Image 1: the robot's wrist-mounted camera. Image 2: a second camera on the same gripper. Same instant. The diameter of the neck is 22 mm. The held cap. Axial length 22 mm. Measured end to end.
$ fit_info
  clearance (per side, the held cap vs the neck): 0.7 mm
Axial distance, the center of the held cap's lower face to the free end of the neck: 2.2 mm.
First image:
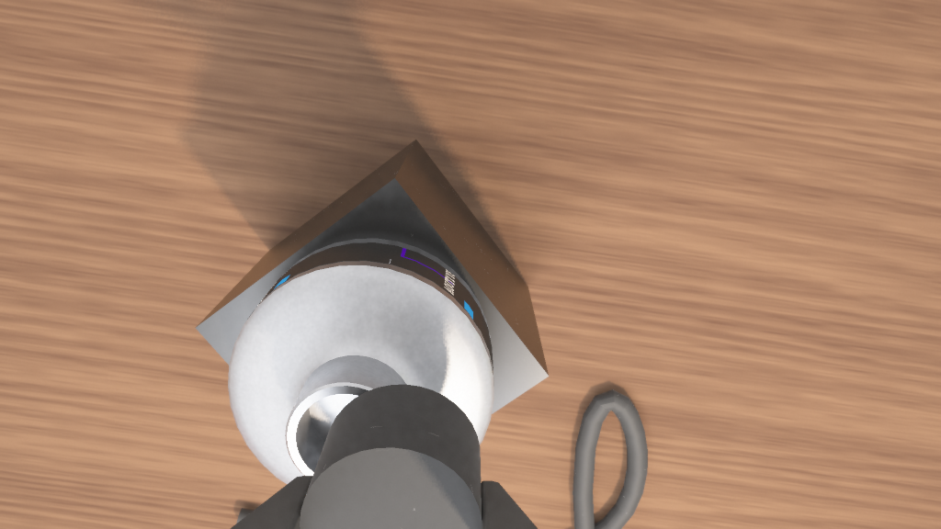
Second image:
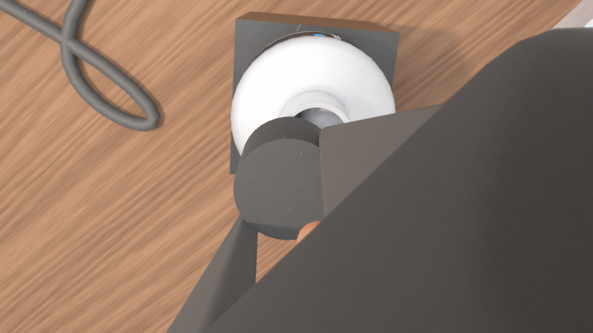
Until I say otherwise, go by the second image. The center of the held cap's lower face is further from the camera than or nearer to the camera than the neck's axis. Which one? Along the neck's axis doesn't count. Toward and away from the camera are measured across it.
further
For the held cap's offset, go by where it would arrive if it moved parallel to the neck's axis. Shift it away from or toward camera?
Toward
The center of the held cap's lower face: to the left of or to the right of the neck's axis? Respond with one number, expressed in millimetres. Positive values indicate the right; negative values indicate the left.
-8
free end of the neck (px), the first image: (346, 440)
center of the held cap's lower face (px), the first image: (403, 454)
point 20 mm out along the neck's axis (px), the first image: (326, 505)
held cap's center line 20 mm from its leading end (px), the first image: (391, 522)
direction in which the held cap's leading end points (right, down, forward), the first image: [0.00, -0.28, 0.96]
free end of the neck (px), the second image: (316, 138)
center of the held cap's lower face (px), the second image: (288, 162)
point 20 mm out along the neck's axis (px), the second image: (320, 160)
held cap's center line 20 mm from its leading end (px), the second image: (288, 188)
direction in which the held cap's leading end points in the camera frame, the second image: [-0.01, -0.34, 0.94]
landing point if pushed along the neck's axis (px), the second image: (288, 159)
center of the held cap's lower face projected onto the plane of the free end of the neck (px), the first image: (404, 448)
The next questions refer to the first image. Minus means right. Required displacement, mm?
10 mm
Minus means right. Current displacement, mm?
-10 mm
